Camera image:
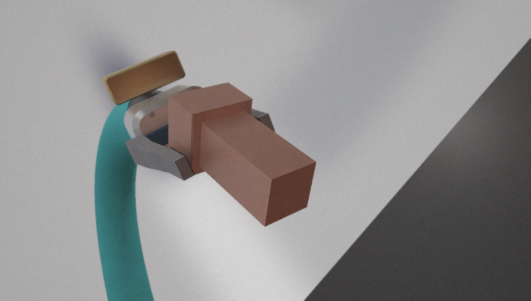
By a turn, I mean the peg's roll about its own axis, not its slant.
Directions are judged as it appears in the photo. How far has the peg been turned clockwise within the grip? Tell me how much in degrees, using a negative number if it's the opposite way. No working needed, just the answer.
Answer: +17
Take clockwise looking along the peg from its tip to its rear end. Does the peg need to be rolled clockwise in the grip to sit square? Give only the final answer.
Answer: no
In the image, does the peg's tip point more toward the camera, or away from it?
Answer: toward
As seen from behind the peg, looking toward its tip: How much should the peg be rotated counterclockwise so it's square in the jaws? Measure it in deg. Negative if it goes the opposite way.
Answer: -17
